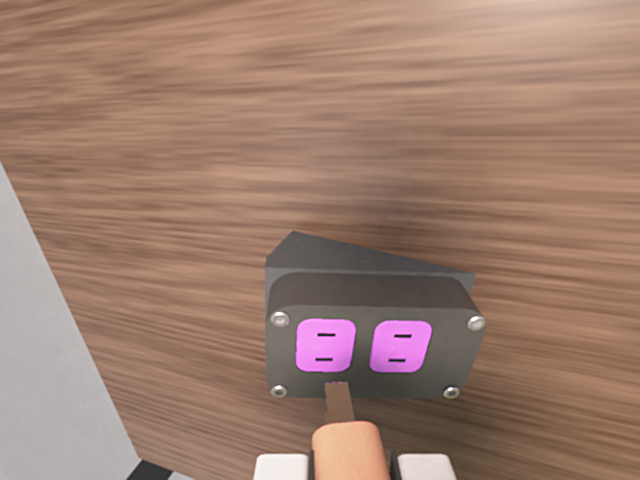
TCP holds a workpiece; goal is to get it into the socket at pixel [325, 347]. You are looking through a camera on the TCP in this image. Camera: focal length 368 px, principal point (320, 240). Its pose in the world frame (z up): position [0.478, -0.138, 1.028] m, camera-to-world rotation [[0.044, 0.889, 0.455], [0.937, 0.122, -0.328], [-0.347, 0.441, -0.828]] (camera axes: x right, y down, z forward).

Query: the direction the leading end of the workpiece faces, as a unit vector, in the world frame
[-0.05, -0.43, -0.90]

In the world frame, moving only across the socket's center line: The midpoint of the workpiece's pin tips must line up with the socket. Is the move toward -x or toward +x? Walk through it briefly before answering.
Move to the right ≈ -1.9 mm, along [-0.03, 0.92, -0.38]
Move further from the camera ≈ 12.1 mm, along [1.00, 0.01, -0.05]
x: -1.9 × -0.03 + 12.1 × 1.0 = 12.2 mm
Answer: +x

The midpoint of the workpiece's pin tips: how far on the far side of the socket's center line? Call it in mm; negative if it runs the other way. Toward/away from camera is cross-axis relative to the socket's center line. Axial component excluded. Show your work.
Leading end at (335, 398), socket at (325, 347)
Gap along the axis ≈ 31.5 mm
Pushed straight in, it lands at (328, 322)
Its miss has a component of 24.4 px nearer to the camera
Scale that way ≈ 2.01 px/mm
Offset = 24.4 / 2.01 = 12.1 mm
Answer: -12.1

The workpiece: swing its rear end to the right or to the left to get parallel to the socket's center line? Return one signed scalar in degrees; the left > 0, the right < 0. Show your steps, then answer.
Leading end at (335, 398)
20 mm back along its center line: (346, 470)
If it were straight, that would be at (342, 470)
The difference has a component of 4.0 px to the right
At about 4.18 px/mm, that's 4.0 / 4.18 = 1.0 mm
Its rear end leans asin(1.0 / 20) = 3° that way, so its leading end points to the left
Answer: 3

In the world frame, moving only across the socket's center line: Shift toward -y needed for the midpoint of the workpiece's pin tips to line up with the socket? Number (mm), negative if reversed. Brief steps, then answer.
Move to the right ≈ -1.9 mm, along [-0.03, 0.92, -0.38]
Move further from the camera ≈ 12.1 mm, along [1.00, 0.01, -0.05]
y: -1.9 × 0.92 + 12.1 × 0.01 = -1.6 mm
Answer: 1.6

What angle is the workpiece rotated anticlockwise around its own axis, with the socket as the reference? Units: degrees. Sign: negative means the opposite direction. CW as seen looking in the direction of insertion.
4

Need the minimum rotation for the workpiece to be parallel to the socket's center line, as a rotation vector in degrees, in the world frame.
[3, 0, 0]

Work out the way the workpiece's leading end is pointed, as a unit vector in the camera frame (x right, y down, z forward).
[-0.09, -0.49, 0.86]

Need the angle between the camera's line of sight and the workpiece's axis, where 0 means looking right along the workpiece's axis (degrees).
54
